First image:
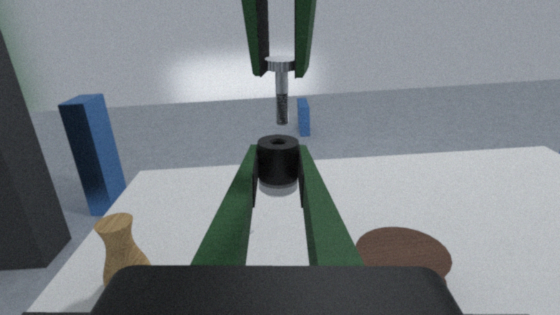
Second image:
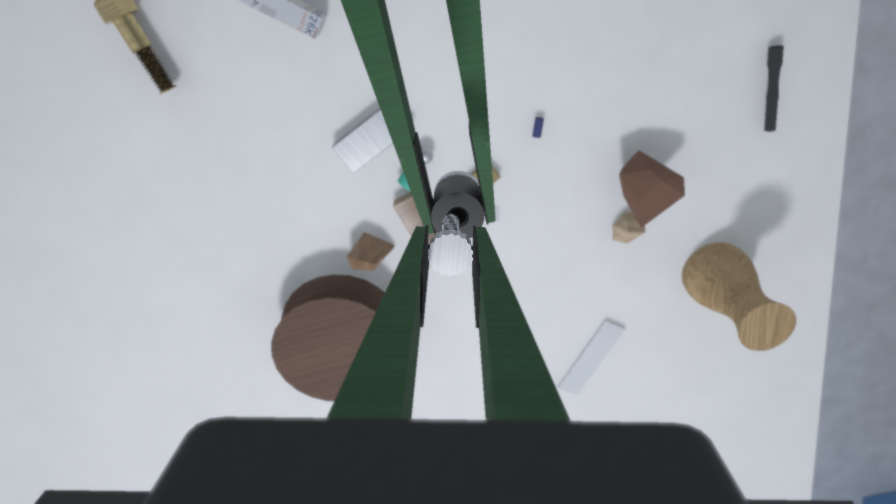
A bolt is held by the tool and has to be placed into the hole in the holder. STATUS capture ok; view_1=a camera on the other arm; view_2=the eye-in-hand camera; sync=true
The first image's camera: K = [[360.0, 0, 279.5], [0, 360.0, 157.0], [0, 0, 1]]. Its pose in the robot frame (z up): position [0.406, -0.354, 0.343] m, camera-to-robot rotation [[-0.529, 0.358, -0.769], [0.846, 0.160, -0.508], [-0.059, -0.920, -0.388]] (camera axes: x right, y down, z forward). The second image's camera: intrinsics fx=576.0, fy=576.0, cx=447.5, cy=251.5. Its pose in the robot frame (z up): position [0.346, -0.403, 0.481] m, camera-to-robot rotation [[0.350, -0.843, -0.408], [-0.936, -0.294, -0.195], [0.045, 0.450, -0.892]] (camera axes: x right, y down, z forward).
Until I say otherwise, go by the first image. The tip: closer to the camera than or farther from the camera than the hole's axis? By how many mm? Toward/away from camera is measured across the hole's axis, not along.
closer, 3.0 mm

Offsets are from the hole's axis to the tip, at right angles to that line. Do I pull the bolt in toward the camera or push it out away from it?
Push it out away from the camera, 3.0 mm.

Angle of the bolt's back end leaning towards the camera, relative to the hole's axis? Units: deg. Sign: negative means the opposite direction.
3

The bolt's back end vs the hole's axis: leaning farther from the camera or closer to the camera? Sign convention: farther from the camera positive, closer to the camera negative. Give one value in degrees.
-3

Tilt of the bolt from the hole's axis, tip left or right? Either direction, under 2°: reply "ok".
ok

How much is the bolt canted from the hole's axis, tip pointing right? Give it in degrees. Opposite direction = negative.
1

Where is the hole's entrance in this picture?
(278, 141)

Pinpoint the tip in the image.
(282, 123)

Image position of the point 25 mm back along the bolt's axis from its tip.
(281, 69)

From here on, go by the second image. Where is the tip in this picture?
(450, 221)

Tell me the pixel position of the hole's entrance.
(457, 217)

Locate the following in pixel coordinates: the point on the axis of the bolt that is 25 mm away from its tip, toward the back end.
(450, 249)

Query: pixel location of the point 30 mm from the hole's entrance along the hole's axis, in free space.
(457, 253)

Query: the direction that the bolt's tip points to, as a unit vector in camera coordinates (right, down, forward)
[0.01, -0.40, 0.92]

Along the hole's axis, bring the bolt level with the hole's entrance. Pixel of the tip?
(451, 211)

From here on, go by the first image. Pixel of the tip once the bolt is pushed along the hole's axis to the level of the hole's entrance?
(282, 143)

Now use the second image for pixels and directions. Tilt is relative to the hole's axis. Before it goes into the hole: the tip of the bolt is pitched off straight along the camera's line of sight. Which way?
Away from the lens
